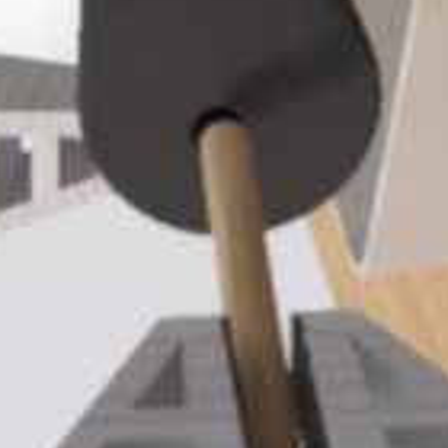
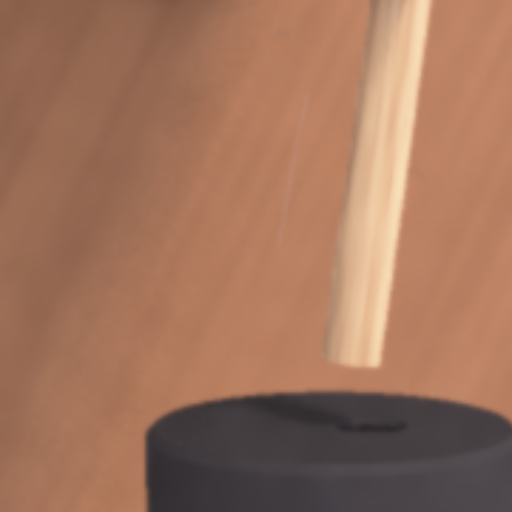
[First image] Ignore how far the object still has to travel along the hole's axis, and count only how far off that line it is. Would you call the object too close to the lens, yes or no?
Yes
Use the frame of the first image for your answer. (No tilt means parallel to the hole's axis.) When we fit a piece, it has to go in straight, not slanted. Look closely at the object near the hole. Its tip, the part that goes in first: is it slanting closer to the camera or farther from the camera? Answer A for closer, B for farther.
A
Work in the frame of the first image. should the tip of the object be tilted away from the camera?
yes
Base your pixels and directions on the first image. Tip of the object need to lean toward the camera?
No
